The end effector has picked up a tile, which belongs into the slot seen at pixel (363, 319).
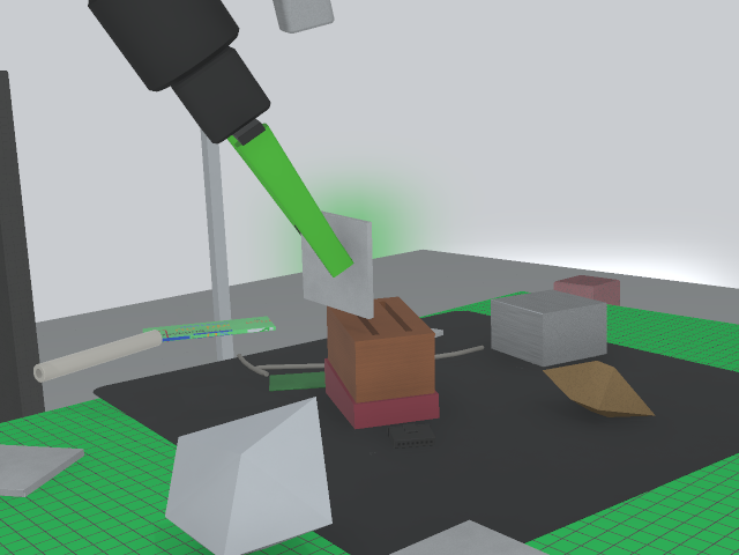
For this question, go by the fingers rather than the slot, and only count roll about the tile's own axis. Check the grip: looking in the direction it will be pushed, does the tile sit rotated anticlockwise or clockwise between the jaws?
It sits rotated anticlockwise between the jaws.

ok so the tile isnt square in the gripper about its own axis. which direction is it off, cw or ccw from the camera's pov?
ccw

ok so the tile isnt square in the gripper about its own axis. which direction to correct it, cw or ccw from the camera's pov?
cw

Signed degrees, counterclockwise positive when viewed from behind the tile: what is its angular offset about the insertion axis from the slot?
+29

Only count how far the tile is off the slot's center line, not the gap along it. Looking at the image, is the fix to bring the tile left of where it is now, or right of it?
The fix is to bring it right.

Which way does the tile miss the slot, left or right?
left
